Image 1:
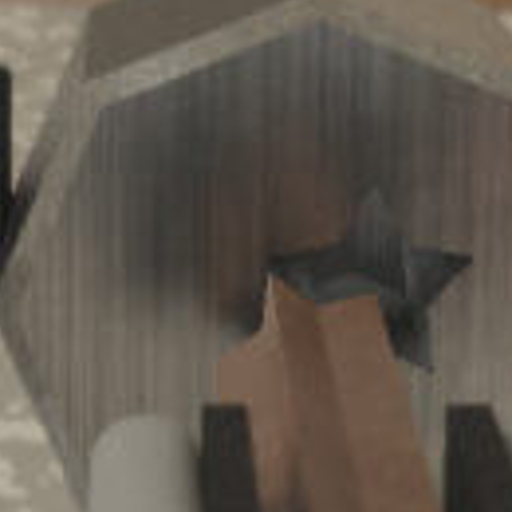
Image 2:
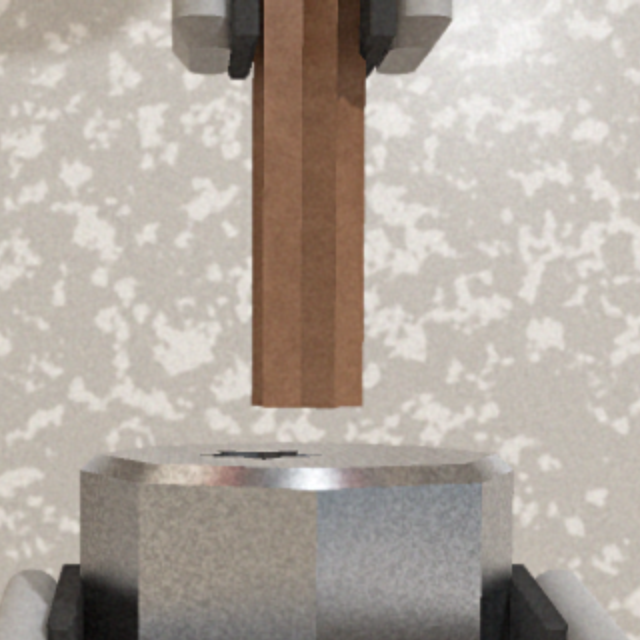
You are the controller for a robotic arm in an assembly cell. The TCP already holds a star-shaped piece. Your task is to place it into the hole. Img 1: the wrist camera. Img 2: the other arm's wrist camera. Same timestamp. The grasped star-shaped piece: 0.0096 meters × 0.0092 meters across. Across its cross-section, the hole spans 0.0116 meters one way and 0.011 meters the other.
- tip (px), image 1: [305, 353]
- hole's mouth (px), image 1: [371, 289]
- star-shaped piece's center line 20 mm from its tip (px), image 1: [330, 475]
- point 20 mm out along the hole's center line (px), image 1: [405, 400]
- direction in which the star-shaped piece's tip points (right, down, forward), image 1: [-0.03, -0.24, 0.97]
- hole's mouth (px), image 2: [260, 454]
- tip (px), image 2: [304, 407]
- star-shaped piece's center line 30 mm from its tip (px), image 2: [306, 48]
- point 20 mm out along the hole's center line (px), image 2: [260, 212]
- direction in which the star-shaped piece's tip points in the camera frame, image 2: [0.00, 1.00, 0.07]
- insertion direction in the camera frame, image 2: [0.00, 1.00, 0.07]
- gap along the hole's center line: 3.9 mm
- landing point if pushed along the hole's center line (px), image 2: [304, 452]
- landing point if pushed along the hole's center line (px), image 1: [301, 333]
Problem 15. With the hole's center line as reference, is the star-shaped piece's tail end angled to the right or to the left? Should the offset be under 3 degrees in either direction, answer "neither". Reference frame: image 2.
neither
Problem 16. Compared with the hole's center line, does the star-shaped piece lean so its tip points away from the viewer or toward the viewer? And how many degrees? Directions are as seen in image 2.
0 degrees
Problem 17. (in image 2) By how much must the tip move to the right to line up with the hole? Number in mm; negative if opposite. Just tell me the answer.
-3.7
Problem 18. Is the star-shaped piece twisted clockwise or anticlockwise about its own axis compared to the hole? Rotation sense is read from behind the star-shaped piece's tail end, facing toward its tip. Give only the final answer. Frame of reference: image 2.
anticlockwise
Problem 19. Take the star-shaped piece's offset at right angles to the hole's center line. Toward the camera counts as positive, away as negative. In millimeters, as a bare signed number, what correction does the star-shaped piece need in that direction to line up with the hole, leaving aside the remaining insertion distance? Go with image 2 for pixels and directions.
2.8
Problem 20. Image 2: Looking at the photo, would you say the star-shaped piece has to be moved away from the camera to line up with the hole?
No
